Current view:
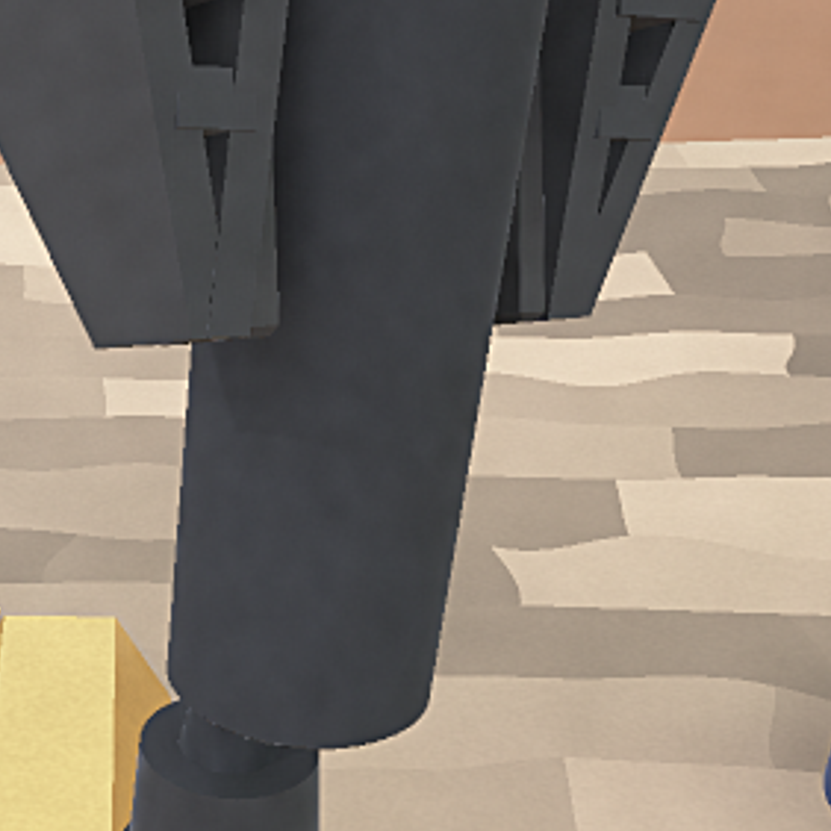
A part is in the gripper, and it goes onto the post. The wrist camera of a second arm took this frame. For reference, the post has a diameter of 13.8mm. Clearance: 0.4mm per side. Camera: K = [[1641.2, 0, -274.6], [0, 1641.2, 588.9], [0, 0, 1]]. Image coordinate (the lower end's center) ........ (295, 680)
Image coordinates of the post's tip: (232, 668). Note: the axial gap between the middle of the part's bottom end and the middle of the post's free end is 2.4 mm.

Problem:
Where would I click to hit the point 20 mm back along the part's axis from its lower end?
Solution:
(329, 400)

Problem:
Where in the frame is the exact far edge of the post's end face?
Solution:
(234, 651)

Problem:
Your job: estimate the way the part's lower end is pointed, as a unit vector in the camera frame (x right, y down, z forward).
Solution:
[0.07, 0.87, 0.49]

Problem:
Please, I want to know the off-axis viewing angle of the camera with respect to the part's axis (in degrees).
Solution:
58.2 deg

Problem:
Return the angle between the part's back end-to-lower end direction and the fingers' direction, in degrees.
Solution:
23.0 deg

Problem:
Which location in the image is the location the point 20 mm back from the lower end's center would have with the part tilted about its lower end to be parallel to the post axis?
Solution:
(316, 408)

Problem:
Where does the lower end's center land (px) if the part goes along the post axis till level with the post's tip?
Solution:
(292, 709)

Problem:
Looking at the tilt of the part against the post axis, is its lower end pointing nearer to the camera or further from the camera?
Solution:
nearer

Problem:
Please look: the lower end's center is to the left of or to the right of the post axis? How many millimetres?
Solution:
right, 4.1 mm

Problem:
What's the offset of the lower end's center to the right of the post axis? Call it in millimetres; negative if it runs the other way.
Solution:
4.1

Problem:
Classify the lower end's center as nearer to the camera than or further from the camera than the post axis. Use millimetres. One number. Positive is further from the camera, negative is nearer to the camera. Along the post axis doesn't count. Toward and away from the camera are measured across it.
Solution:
-4.2

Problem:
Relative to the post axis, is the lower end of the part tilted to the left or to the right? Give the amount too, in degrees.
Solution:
left, 2.0 deg
